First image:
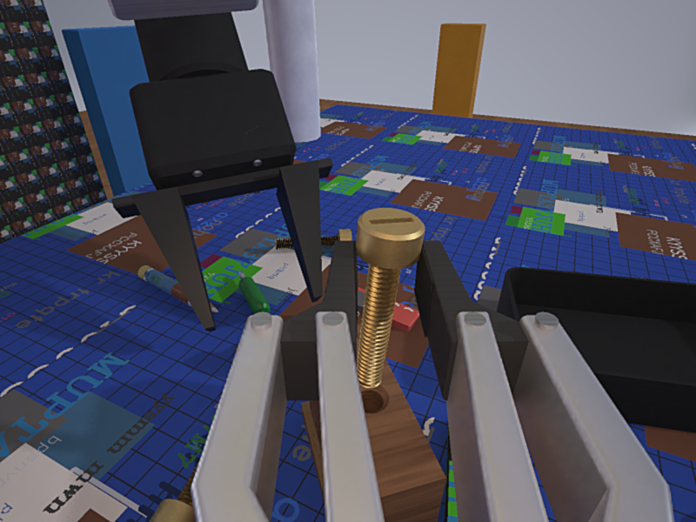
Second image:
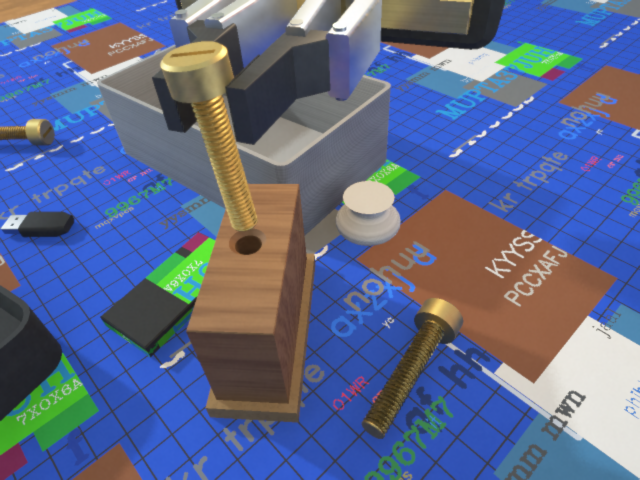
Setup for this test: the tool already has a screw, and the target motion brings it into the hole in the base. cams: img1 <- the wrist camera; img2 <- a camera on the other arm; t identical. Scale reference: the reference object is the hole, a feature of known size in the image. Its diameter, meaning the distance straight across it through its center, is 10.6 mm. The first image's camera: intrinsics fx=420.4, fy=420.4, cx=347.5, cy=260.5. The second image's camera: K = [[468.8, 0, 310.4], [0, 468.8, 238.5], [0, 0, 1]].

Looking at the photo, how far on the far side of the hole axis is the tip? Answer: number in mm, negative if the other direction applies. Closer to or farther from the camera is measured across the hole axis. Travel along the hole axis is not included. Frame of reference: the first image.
0

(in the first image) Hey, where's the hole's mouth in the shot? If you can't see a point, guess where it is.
(369, 397)

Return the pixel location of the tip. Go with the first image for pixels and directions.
(368, 378)

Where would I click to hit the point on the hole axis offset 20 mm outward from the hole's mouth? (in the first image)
(371, 358)

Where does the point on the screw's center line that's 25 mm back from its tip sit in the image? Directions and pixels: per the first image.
(376, 325)

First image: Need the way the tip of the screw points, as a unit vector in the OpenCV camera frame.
[-0.08, 0.84, 0.53]

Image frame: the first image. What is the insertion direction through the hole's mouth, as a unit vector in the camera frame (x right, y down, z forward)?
[0.00, 0.85, 0.53]

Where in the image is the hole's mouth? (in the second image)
(247, 241)

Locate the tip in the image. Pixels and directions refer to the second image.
(245, 223)

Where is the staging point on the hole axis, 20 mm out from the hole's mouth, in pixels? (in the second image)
(238, 202)

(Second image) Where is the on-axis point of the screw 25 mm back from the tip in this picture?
(227, 167)

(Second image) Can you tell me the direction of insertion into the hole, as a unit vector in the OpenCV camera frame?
[0.06, 0.70, 0.71]

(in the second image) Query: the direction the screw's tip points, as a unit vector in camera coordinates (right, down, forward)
[0.14, 0.72, 0.68]

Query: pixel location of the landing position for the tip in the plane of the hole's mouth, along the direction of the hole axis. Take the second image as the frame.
(249, 242)

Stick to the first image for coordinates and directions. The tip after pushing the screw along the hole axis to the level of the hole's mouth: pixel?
(367, 397)

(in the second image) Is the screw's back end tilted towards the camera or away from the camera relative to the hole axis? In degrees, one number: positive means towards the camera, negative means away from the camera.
-3

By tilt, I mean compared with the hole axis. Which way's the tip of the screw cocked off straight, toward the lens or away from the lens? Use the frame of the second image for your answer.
Toward
